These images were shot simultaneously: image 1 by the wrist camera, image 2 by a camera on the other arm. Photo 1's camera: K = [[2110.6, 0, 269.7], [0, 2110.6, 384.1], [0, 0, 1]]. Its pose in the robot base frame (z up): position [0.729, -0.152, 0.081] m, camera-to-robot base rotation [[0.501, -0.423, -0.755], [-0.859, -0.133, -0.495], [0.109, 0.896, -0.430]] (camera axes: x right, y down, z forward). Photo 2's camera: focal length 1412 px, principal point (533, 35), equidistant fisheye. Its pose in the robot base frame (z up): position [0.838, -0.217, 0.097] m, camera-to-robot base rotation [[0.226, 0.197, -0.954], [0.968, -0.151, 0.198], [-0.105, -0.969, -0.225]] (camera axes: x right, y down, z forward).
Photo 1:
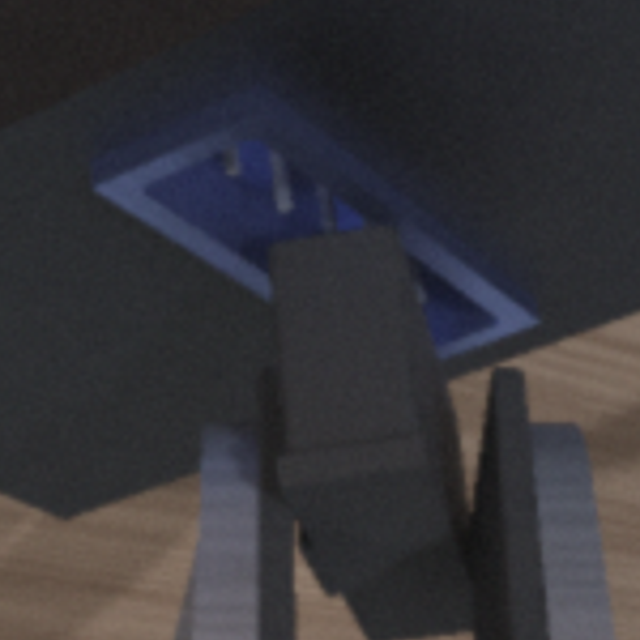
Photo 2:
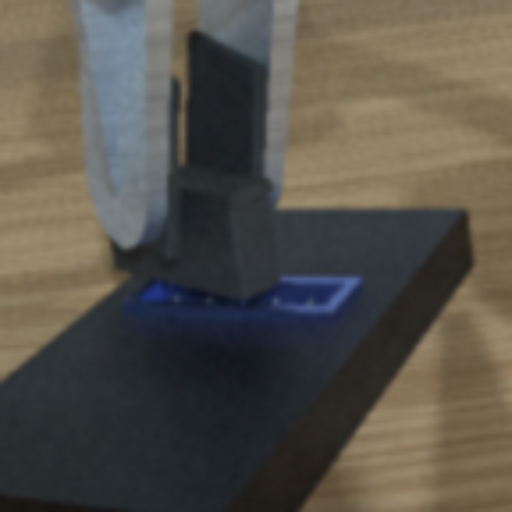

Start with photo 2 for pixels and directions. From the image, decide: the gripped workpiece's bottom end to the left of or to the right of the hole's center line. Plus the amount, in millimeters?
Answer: left, 6.8 mm
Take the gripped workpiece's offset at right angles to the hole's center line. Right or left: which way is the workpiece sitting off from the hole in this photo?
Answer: left
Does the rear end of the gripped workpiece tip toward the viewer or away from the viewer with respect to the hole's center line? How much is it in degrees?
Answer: away, 2 degrees
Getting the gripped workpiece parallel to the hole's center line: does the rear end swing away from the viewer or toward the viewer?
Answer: toward
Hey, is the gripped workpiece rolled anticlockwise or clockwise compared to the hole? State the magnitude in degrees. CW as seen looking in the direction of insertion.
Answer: clockwise, 21 degrees
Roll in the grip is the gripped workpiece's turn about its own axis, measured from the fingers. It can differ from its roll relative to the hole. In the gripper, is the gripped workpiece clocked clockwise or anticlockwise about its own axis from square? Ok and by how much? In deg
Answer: anticlockwise, 12 degrees
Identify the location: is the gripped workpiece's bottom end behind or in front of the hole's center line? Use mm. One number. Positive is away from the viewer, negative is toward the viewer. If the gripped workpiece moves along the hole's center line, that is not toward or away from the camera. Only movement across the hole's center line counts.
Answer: 7.3
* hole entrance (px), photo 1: (334, 261)
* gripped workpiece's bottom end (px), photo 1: (370, 336)
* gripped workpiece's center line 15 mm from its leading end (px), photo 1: (391, 535)
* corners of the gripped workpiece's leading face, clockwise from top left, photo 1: (264, 241), (395, 219), (458, 415), (350, 431)
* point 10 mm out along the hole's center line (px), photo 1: (353, 395)
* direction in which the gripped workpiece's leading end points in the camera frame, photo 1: [-0.08, -0.91, 0.41]
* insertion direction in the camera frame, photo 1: [-0.11, -0.90, 0.43]
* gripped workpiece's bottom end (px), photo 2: (194, 276)
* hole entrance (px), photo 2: (240, 291)
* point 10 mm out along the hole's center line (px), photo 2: (229, 233)
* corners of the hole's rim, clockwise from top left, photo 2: (137, 299), (162, 278), (346, 282), (325, 305)
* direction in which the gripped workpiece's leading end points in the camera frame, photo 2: [0.10, 0.98, 0.19]
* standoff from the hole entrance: 1.1 mm
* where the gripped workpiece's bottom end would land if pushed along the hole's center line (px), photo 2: (195, 282)
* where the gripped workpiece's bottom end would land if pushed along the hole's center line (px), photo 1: (368, 323)
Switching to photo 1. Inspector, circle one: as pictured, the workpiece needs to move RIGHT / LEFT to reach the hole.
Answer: Left
